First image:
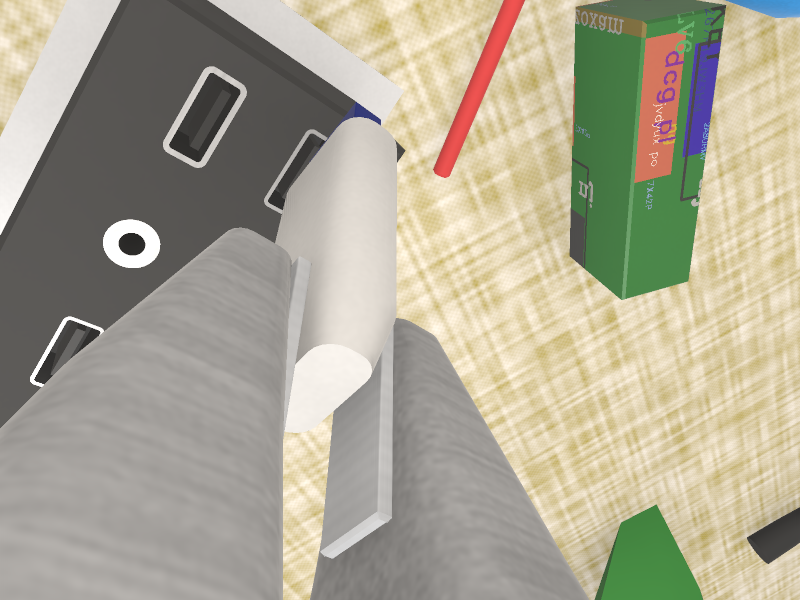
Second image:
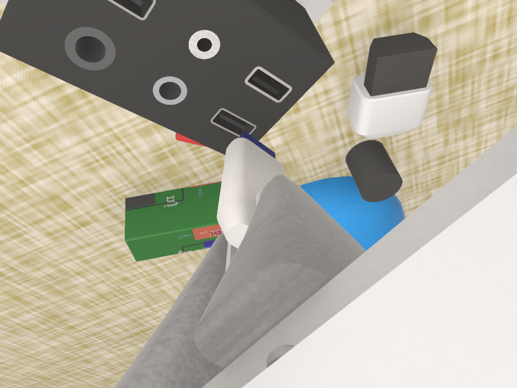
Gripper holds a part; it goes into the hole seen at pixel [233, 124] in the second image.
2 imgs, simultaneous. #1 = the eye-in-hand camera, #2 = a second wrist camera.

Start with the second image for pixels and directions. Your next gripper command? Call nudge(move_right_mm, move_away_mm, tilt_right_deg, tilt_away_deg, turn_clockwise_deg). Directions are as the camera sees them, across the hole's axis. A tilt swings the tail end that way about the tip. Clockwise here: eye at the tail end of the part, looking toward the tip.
nudge(-4.8, -7.2, 7, 19, 0)
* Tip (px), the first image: (344, 140)
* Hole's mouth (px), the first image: (302, 175)
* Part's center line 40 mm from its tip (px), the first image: (320, 330)
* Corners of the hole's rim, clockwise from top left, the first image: (310, 131), (338, 149), (294, 217), (266, 201)
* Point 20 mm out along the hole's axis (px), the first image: (328, 225)
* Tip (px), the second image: (255, 146)
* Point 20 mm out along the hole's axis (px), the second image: (244, 170)
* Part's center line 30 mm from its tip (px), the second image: (255, 199)
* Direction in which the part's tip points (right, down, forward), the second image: [0.00, -0.53, 0.85]
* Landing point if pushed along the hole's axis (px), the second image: (253, 137)
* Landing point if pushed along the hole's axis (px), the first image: (337, 132)
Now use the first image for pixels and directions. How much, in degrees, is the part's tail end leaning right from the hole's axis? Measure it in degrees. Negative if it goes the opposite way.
-16.4
